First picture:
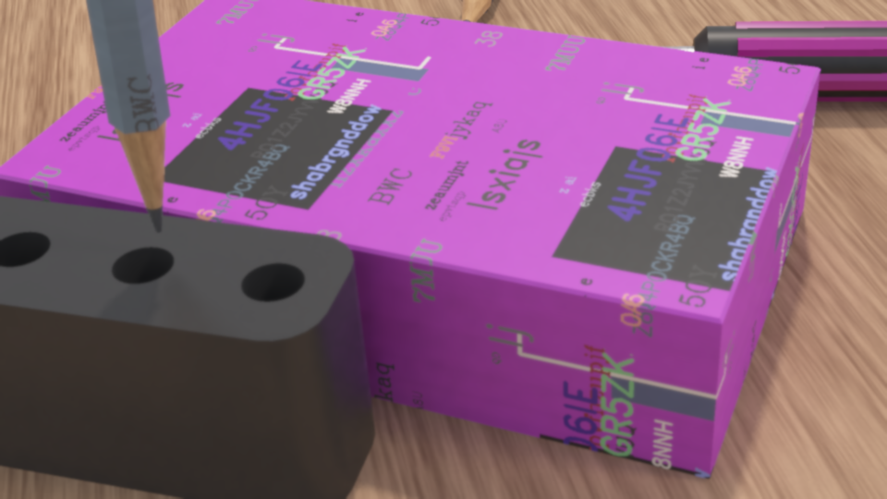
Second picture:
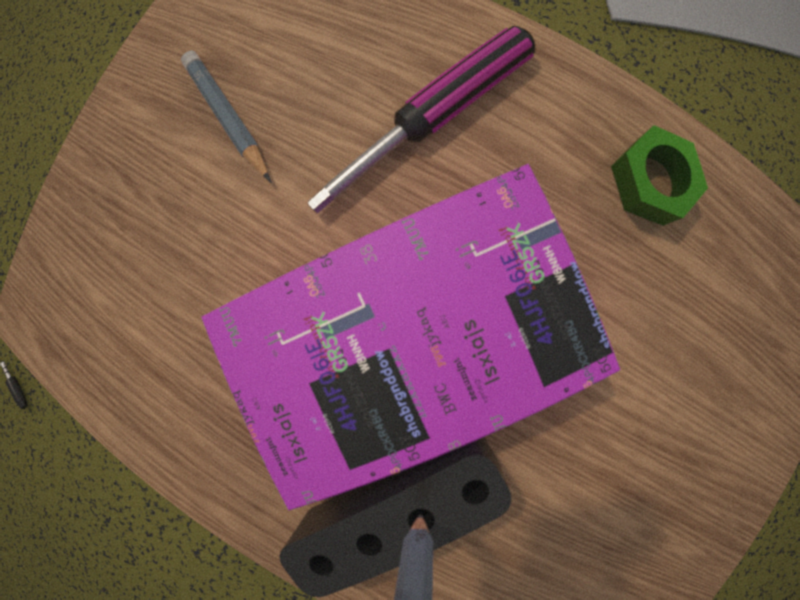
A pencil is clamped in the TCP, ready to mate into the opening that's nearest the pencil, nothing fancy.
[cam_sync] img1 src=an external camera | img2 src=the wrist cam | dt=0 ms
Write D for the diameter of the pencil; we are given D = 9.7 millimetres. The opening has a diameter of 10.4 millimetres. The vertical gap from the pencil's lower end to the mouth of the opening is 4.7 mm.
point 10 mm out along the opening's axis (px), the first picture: (131, 215)
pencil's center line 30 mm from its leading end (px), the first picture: (131, 68)
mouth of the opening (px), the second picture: (421, 520)
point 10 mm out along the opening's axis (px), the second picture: (420, 532)
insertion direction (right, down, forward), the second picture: [0.08, 0.03, 1.00]
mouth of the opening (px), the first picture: (142, 265)
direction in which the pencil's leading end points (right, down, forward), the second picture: [0.07, 0.08, 0.99]
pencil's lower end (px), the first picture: (158, 231)
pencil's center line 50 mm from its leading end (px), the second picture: (414, 585)
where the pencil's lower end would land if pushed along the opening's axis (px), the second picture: (420, 510)

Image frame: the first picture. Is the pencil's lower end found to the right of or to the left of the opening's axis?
right

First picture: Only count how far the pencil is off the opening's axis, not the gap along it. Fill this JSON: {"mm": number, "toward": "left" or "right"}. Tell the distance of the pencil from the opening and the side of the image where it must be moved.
{"mm": 3.8, "toward": "left"}
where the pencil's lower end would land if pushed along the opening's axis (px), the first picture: (163, 253)
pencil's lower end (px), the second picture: (420, 515)

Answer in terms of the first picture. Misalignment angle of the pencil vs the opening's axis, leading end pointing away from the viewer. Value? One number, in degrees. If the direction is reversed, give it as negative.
-1

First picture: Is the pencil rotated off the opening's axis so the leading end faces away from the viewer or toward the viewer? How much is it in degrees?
toward, 1°

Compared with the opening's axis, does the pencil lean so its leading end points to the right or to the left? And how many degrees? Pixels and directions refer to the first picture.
left, 3°

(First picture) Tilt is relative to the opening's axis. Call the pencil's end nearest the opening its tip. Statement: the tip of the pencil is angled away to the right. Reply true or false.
false
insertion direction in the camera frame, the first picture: [0.06, 0.81, 0.59]

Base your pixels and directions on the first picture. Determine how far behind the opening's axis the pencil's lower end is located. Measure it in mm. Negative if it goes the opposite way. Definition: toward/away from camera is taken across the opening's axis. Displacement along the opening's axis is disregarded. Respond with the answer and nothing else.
1.9

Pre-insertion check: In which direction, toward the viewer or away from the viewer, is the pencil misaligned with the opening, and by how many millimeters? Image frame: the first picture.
Away from the viewer, 1.9 mm

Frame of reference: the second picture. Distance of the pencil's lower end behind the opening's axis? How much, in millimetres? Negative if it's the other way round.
-4.2
